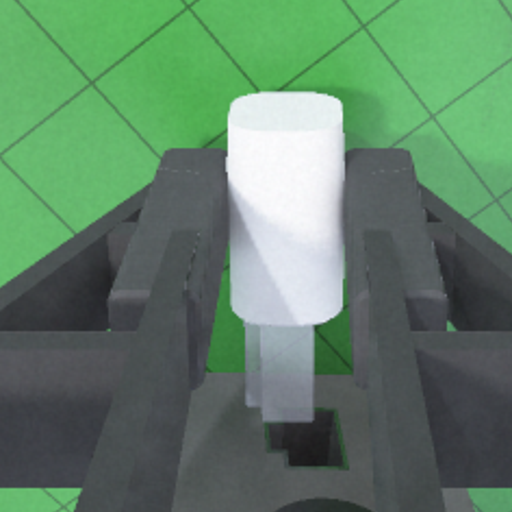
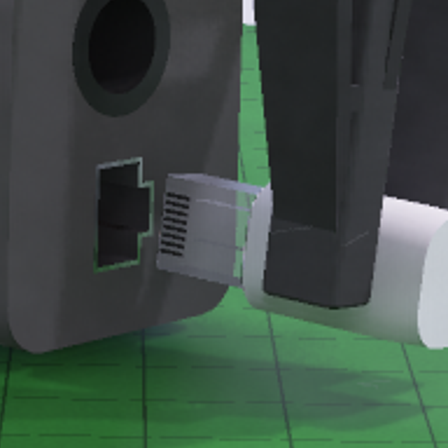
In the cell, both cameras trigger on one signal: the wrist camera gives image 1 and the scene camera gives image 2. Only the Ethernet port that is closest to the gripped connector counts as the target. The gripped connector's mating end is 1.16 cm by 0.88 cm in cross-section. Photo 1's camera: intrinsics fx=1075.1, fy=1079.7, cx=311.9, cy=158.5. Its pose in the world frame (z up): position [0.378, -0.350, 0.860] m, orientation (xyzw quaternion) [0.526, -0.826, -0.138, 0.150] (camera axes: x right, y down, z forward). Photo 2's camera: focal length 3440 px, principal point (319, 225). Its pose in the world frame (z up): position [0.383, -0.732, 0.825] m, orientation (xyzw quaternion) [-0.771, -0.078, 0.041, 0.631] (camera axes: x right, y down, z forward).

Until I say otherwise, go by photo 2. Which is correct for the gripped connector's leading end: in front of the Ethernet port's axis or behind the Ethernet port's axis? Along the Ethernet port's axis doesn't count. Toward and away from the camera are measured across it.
behind
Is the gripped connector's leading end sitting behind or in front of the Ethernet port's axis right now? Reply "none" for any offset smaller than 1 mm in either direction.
behind
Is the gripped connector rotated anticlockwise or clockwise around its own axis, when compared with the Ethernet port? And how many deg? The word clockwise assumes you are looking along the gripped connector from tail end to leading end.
clockwise, 6°
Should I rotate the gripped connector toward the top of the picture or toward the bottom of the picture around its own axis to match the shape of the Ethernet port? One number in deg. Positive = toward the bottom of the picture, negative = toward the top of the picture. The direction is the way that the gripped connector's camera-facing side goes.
+6
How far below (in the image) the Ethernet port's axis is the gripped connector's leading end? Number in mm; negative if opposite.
-0.8
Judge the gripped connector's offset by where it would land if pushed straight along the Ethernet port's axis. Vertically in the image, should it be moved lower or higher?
Lower
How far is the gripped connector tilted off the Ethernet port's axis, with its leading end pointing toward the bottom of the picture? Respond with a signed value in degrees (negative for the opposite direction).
-1
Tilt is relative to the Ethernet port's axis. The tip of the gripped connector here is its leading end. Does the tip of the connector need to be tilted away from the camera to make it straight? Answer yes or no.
yes
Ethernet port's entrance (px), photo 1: (312, 437)
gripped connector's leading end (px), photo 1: (288, 397)
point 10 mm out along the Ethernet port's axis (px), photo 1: (319, 375)
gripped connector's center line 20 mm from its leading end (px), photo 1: (287, 262)
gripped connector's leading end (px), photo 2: (176, 220)
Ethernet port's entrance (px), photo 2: (118, 214)
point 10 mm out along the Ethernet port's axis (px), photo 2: (178, 227)
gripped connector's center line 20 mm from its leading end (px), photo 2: (309, 250)
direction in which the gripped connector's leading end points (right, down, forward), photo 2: [-0.83, -0.18, 0.53]
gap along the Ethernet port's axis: 6.3 mm
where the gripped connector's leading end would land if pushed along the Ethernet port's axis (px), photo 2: (138, 212)
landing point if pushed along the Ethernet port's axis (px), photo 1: (284, 436)
